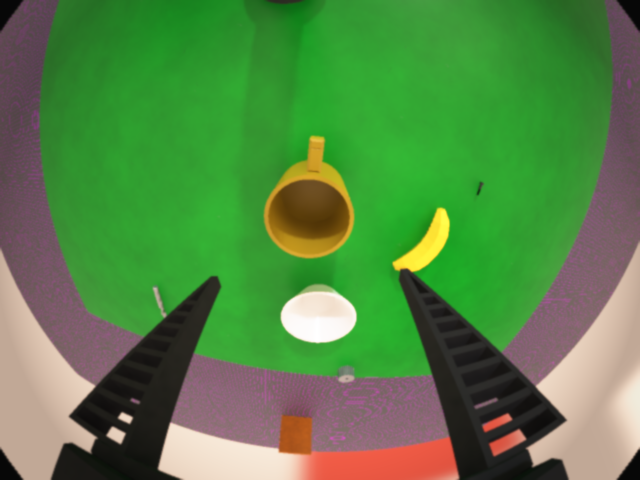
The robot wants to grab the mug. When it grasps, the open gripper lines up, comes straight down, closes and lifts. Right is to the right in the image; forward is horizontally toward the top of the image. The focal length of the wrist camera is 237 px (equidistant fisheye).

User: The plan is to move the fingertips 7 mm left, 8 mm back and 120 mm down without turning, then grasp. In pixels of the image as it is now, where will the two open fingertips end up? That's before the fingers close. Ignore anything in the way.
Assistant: [259, 211] and [354, 205]

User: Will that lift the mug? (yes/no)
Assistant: yes
